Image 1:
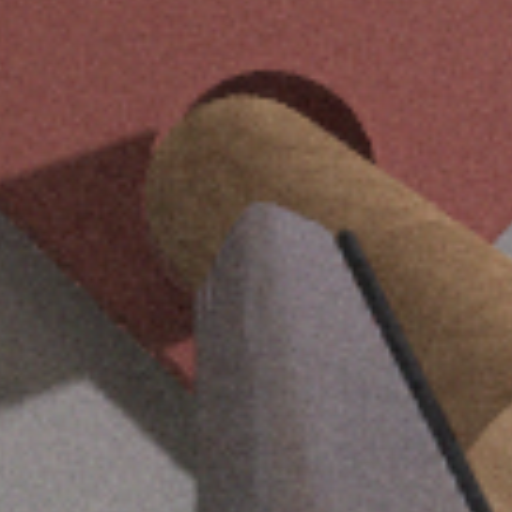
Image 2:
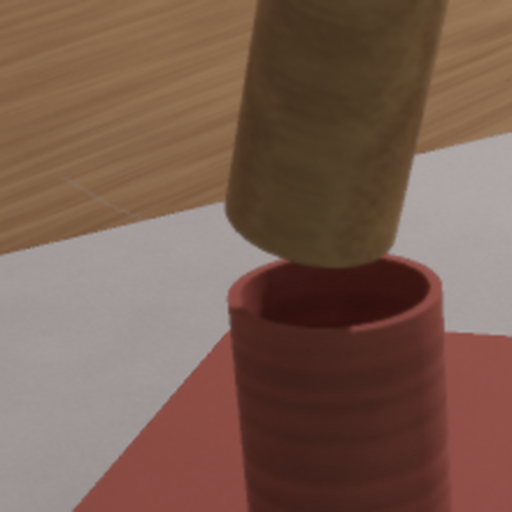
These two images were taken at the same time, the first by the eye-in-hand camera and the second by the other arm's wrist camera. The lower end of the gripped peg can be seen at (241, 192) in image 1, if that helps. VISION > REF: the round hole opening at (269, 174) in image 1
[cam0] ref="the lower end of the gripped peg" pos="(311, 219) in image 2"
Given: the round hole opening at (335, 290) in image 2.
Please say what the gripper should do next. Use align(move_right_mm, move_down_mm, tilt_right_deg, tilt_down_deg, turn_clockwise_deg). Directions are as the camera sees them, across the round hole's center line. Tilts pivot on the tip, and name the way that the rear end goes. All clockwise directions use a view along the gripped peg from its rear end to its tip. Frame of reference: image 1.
align(3.0, -2.3, -7, -16, 0)
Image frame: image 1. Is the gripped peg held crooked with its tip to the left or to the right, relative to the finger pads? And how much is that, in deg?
0.0 deg
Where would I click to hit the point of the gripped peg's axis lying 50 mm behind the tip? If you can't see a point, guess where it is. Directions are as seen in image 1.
(399, 340)
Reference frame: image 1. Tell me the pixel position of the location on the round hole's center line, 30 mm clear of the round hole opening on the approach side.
(301, 135)
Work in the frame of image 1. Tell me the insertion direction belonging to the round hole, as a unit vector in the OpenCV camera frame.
[0.03, 0.15, 0.99]
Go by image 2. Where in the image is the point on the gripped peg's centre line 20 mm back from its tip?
(349, 20)
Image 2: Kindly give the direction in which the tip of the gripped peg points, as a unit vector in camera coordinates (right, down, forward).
[-0.23, 0.75, 0.62]
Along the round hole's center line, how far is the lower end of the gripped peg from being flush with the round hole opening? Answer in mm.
8 mm
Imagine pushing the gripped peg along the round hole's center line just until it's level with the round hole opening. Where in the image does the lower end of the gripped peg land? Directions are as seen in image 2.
(317, 304)
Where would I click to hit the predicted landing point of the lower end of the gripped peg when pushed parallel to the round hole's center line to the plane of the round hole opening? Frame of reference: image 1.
(235, 201)
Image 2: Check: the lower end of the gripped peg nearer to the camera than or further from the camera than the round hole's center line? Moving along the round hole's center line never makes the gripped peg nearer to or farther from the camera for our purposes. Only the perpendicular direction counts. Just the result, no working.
Nearer
